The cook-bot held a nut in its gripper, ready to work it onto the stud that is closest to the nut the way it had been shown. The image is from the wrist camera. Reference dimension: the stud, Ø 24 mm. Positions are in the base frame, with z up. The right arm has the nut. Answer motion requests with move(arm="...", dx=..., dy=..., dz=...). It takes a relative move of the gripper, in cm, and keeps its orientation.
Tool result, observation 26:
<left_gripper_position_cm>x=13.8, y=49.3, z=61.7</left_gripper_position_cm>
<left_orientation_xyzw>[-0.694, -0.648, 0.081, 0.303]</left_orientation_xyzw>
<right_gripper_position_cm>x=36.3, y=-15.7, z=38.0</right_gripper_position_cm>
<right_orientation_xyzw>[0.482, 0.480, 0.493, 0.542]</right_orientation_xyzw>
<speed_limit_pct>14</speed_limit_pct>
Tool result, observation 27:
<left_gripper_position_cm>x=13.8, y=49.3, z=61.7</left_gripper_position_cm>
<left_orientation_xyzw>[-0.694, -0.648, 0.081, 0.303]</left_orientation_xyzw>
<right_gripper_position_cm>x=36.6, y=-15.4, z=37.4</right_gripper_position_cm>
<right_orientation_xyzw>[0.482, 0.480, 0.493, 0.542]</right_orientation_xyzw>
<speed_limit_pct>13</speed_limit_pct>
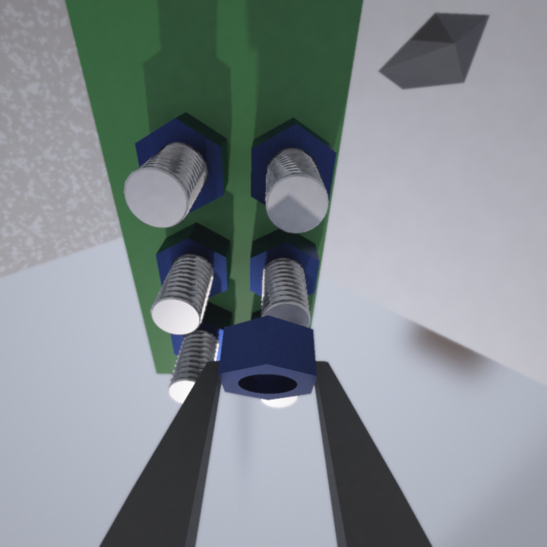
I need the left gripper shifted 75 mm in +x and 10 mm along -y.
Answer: move(arm="left", dx=7.5, dy=-1.0, dz=0.0)
